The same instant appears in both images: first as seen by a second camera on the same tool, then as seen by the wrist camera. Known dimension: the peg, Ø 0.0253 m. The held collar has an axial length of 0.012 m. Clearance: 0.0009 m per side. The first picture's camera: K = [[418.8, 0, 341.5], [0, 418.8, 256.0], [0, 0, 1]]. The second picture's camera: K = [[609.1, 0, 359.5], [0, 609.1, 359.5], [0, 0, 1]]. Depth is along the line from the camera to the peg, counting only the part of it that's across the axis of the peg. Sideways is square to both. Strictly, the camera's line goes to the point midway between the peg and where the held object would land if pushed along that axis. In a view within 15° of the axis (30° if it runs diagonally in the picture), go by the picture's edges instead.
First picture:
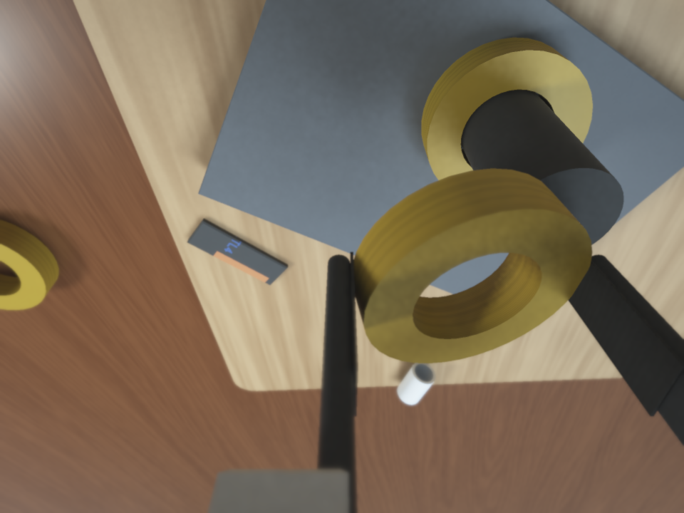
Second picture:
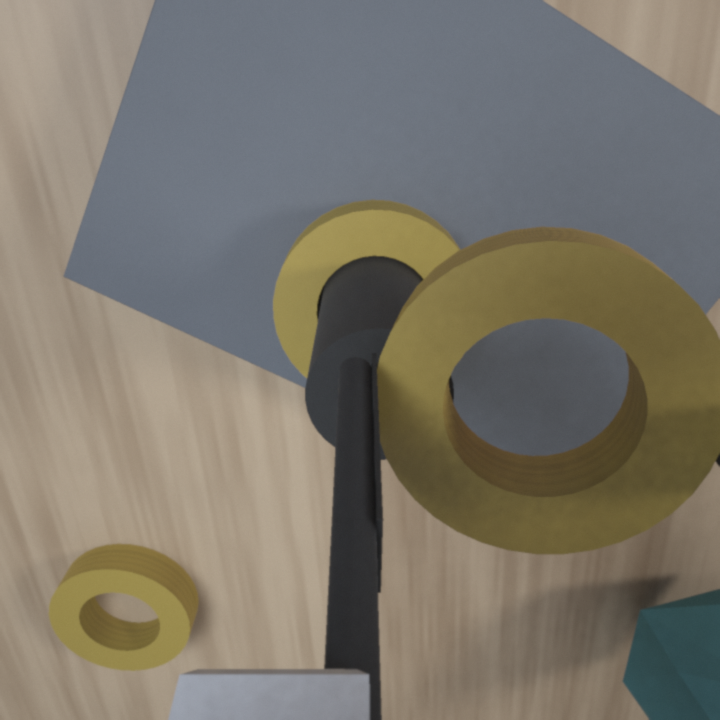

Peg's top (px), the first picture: (562, 218)
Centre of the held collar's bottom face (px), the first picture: (454, 258)
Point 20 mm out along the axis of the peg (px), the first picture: (604, 281)
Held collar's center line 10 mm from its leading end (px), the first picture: (472, 292)
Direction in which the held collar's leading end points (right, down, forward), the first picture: [-0.20, -0.70, 0.68]
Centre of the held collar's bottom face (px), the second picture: (535, 379)
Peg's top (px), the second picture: (379, 397)
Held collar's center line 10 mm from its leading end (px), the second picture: (540, 406)
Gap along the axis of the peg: 6 mm
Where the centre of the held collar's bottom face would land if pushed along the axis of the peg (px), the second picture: (526, 363)
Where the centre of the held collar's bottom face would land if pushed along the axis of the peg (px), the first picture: (448, 241)

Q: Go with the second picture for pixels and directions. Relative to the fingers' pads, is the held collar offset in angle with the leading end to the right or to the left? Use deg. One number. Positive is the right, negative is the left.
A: 11

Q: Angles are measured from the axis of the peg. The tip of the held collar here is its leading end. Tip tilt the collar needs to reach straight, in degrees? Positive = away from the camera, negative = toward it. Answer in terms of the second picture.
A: -7°

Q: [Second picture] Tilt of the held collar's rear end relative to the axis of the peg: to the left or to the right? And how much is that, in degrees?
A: 9 degrees left

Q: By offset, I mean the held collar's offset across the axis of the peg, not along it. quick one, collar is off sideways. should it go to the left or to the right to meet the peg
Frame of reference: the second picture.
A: to the left
